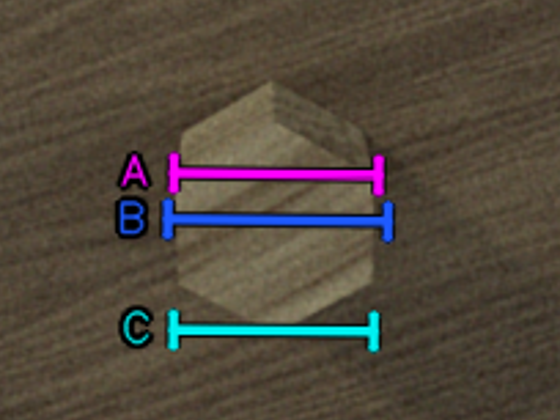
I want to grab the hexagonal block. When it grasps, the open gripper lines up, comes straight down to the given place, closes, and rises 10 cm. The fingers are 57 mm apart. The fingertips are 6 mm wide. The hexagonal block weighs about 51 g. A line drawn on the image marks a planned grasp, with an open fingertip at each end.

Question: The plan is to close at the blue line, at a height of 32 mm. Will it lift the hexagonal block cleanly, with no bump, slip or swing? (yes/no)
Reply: yes
